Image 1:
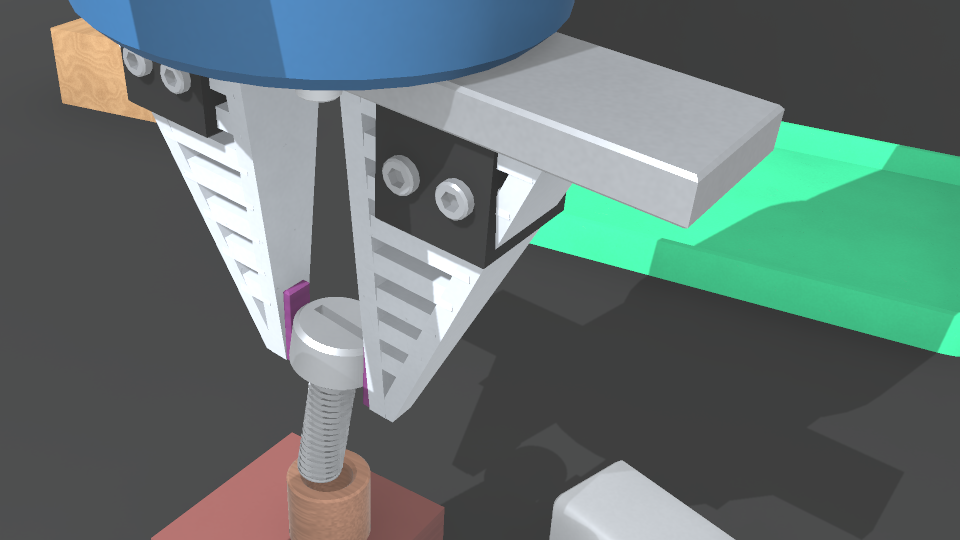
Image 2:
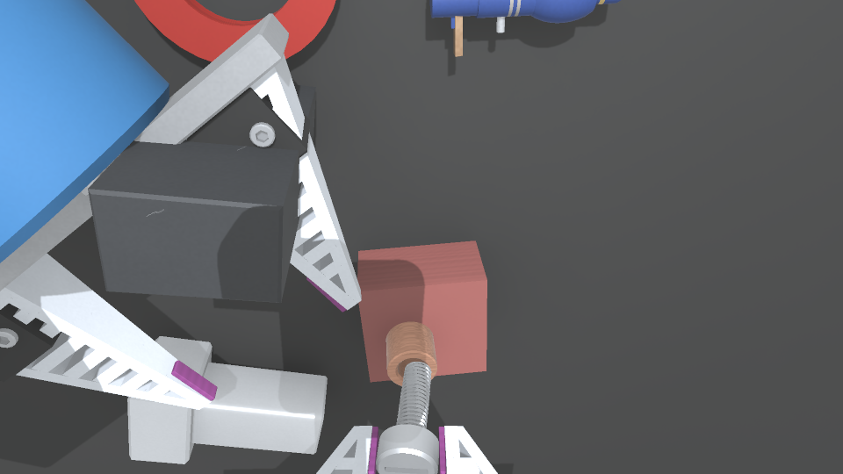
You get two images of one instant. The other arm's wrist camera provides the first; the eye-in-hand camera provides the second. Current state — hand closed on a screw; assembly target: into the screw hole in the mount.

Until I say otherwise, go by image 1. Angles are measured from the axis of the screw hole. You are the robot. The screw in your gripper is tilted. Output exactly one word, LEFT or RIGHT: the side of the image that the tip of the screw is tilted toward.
LEFT

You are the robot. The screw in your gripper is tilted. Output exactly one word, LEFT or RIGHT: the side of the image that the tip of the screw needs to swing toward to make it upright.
RIGHT

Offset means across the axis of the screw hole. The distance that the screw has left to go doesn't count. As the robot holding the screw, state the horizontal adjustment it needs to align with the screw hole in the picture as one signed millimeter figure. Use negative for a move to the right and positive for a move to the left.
-1.6 mm

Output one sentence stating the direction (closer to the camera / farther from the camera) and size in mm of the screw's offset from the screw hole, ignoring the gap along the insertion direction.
The screw is 0.7 mm farther from the camera.

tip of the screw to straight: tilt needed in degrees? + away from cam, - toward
-5°

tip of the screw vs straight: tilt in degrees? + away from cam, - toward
+5°
